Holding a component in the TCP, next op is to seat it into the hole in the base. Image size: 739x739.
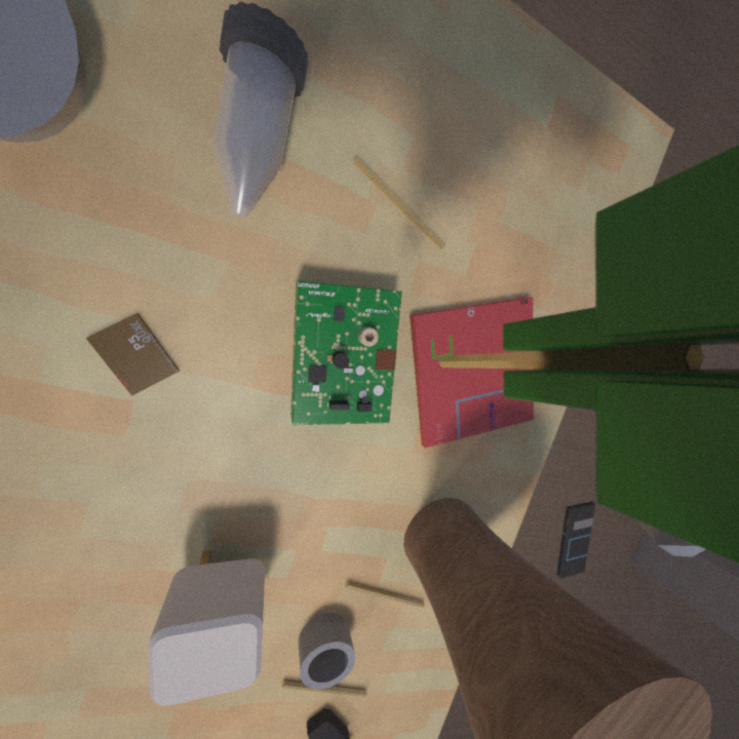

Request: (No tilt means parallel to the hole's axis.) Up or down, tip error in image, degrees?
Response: Down 10°
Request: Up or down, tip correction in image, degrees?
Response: Up 10°
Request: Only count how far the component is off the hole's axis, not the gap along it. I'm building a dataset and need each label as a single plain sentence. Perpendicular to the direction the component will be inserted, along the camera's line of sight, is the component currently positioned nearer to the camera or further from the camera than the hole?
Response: It is positioned further from the camera.
